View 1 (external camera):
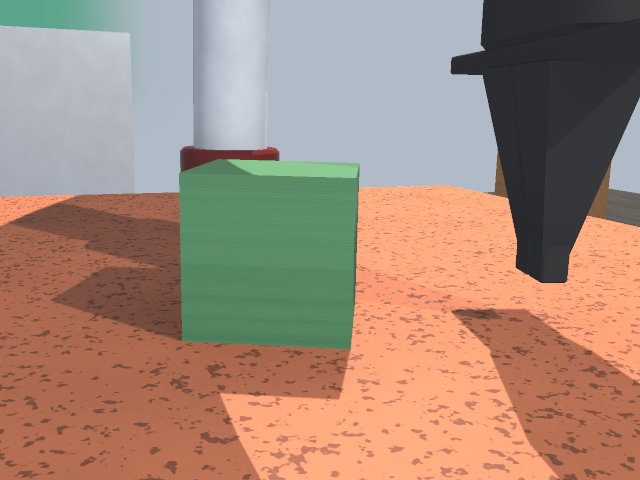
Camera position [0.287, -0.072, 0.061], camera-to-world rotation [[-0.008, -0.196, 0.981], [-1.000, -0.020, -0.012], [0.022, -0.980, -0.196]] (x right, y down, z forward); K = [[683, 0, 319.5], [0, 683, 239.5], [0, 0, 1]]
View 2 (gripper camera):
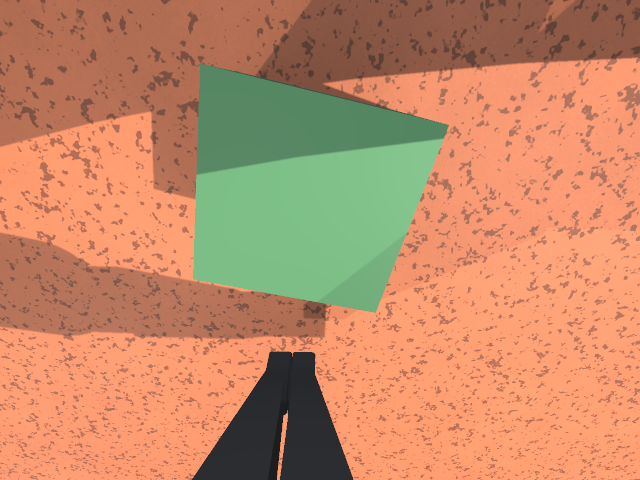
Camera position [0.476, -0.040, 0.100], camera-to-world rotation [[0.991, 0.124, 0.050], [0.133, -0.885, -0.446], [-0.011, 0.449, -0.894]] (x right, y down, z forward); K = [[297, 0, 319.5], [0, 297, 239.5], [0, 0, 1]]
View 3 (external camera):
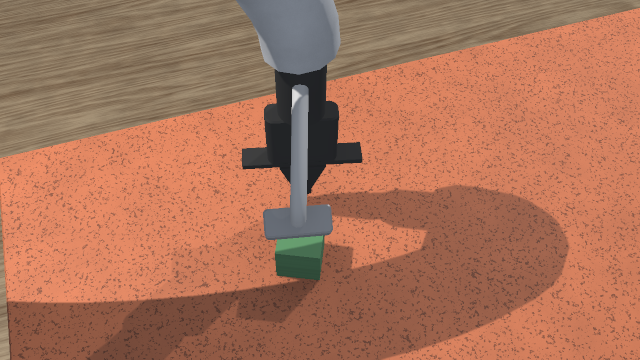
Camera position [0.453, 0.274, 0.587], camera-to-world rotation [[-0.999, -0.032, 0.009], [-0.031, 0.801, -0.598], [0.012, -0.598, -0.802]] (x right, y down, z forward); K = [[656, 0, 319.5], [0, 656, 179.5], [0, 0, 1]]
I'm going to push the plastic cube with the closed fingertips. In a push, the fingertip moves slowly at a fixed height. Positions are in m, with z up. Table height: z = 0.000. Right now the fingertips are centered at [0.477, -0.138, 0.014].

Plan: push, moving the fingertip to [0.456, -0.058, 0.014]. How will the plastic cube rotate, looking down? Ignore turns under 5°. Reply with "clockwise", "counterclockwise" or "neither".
clockwise

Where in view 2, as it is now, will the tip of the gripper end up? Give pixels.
[244, 152]

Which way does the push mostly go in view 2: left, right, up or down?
up

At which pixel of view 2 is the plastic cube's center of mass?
[309, 182]
